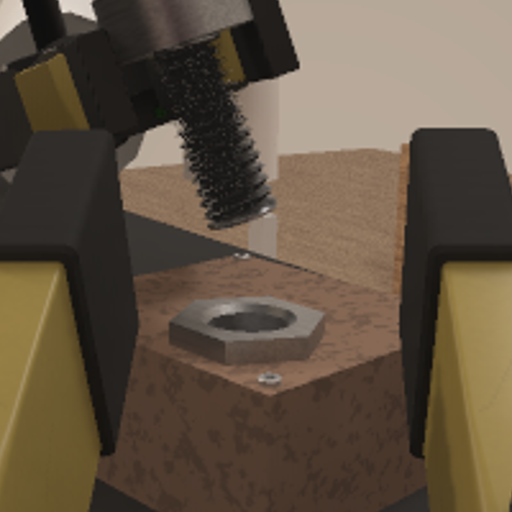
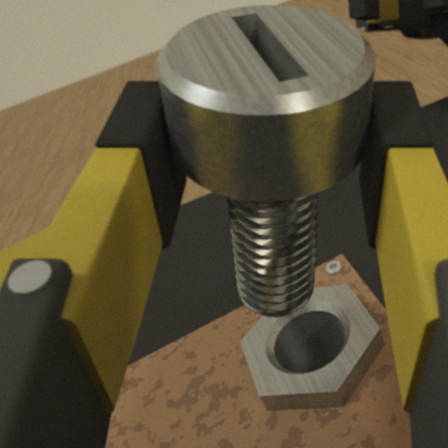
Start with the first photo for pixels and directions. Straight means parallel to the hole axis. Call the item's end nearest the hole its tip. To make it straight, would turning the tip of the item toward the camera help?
No

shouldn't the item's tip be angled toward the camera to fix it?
no

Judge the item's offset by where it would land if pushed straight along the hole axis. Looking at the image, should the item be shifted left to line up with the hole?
No

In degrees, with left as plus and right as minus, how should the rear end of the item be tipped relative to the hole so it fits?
-20°

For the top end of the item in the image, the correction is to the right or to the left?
right

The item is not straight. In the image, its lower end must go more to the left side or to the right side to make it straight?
left

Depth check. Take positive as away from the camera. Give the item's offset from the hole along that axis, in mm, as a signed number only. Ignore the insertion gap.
+5
